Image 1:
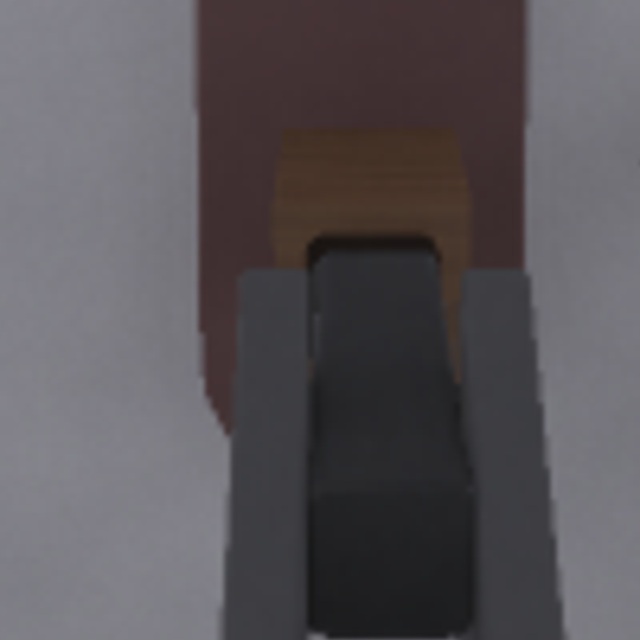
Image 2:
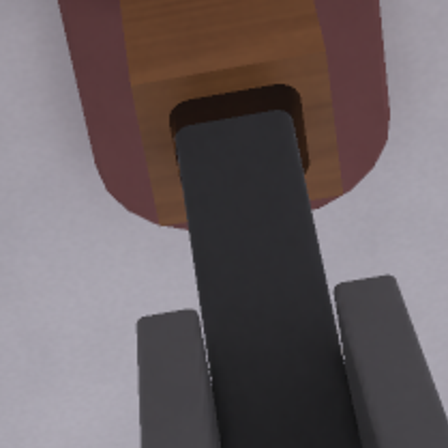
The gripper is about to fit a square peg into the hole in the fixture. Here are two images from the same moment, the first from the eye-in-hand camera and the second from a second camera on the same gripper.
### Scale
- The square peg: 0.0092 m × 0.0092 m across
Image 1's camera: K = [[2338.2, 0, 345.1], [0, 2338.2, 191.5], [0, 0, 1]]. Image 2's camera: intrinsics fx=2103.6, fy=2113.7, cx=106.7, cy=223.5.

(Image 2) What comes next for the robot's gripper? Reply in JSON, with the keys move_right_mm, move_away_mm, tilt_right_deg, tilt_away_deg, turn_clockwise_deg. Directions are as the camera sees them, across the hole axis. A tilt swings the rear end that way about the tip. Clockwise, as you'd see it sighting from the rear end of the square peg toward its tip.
{"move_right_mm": 0.4, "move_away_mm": 0.2, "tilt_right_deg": 0, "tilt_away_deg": 0, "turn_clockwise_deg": 0}
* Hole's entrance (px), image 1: (372, 299)
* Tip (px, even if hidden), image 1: (377, 308)
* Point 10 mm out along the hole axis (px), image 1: (373, 336)
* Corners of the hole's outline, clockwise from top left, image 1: (304, 233), (440, 233), (439, 364), (304, 364)
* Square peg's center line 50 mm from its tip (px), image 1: (389, 551)
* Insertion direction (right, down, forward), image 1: [0.00, -0.22, 0.97]
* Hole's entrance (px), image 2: (240, 141)
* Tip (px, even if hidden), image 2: (238, 158)
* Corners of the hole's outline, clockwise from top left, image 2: (165, 103), (298, 80), (311, 178), (184, 200)
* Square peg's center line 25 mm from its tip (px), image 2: (281, 395)
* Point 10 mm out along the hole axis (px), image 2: (255, 228)
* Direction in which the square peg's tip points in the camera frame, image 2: [-0.07, -0.68, 0.73]
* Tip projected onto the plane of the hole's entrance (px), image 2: (235, 141)
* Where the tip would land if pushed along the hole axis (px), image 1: (377, 301)
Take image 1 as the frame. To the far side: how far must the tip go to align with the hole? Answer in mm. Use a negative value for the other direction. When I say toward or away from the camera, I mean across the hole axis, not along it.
-0.2
